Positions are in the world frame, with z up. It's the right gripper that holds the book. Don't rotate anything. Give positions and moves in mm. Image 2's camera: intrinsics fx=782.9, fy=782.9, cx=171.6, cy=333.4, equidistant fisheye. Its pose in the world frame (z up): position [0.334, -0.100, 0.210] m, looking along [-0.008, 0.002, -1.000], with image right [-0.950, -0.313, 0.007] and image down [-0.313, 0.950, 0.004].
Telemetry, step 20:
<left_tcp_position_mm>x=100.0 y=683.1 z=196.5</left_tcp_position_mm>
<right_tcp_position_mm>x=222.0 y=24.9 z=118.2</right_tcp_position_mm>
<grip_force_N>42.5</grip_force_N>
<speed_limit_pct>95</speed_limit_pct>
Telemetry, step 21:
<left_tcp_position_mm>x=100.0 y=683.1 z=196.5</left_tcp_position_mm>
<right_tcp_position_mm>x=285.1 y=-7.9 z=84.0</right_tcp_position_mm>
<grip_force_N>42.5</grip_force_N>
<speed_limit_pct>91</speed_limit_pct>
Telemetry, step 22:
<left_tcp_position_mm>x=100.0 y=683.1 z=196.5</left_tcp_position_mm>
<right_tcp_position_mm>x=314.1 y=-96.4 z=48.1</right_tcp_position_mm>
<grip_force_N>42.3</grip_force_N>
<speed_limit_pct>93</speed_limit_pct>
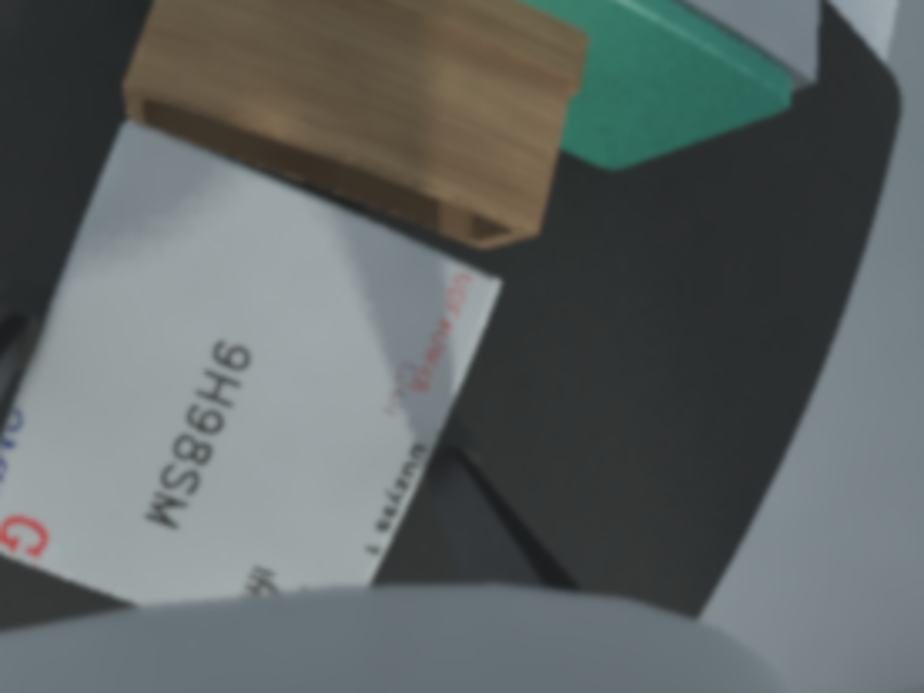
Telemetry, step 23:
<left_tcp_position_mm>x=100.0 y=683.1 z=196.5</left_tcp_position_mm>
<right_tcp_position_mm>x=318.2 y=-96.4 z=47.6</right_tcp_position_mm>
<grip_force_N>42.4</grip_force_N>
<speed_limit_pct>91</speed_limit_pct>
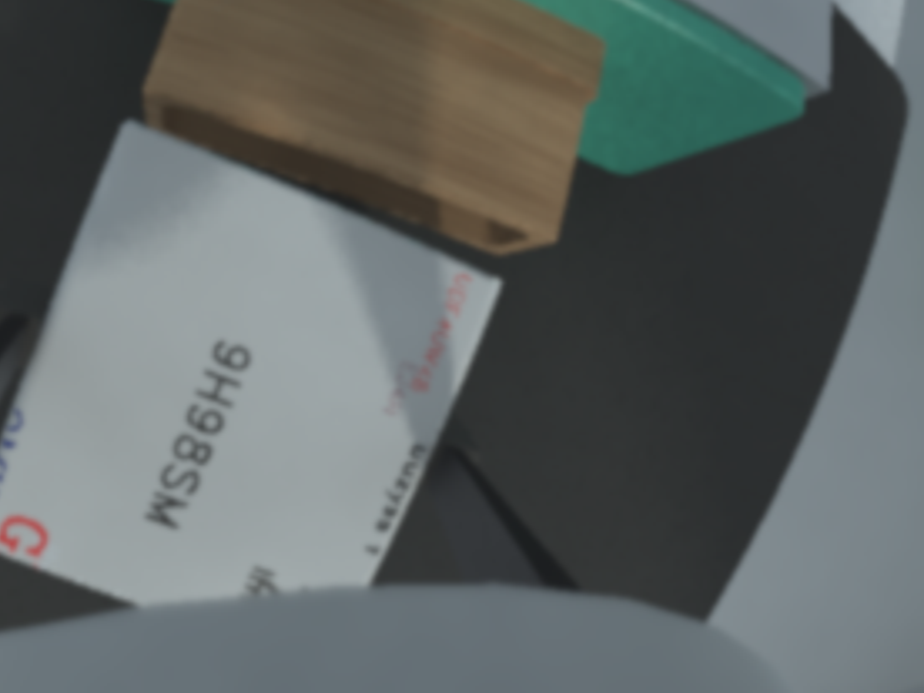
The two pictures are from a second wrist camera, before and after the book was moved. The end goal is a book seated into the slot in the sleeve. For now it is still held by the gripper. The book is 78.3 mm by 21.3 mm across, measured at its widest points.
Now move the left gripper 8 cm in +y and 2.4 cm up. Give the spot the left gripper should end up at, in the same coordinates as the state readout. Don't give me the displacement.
x=100.0 y=763.1 z=220.5
